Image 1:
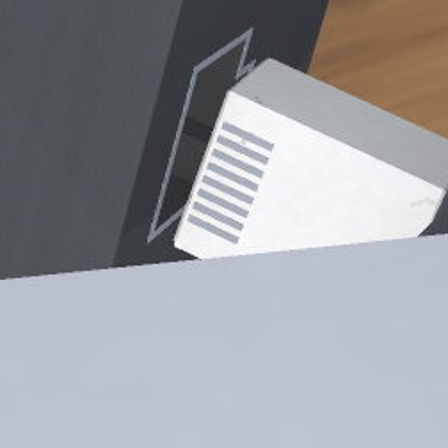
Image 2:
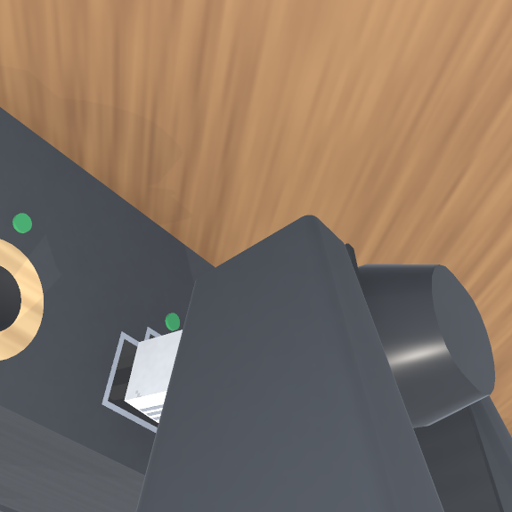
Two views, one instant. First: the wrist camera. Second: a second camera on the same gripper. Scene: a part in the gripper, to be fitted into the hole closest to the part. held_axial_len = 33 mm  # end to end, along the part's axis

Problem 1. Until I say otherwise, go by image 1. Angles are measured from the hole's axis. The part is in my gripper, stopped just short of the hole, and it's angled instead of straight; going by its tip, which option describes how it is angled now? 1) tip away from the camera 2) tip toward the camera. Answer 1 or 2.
2
